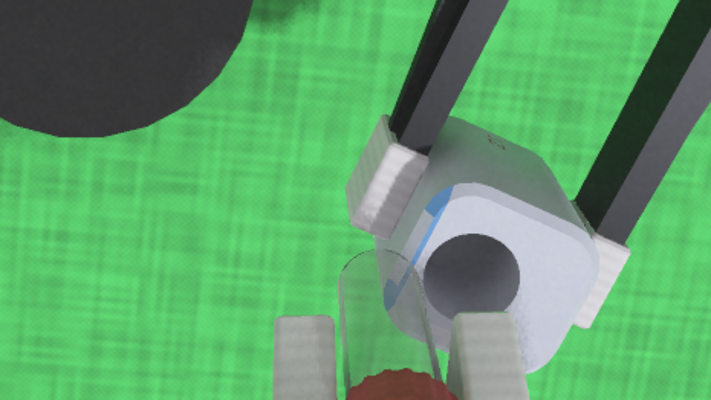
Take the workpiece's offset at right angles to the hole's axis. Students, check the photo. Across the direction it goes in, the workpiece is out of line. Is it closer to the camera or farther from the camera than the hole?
Closer

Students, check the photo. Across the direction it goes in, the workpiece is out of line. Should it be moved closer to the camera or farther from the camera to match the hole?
Farther

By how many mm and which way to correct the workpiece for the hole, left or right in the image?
13.3 mm right
